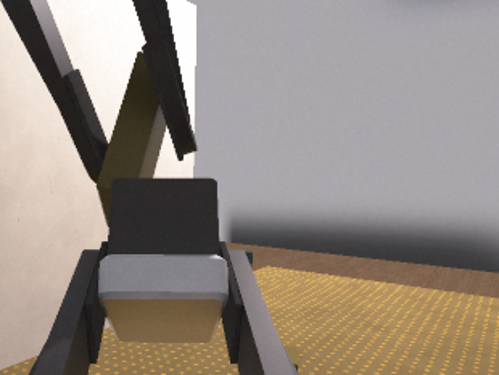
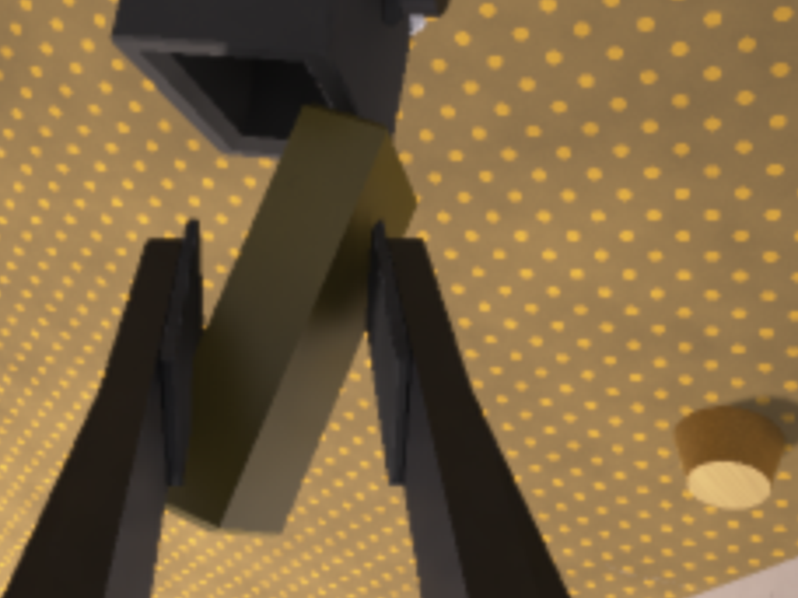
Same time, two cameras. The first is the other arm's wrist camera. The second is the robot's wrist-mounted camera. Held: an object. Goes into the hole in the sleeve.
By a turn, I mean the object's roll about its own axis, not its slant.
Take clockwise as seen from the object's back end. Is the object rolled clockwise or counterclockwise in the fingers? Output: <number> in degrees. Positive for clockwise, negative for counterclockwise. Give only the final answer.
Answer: -16.4

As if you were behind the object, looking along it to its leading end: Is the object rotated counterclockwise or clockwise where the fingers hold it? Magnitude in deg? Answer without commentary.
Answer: Counterclockwise, 16.4°

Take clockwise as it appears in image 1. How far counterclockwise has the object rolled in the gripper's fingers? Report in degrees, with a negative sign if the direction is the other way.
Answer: -16.4

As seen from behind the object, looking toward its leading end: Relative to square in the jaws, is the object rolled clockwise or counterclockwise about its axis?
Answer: Counterclockwise
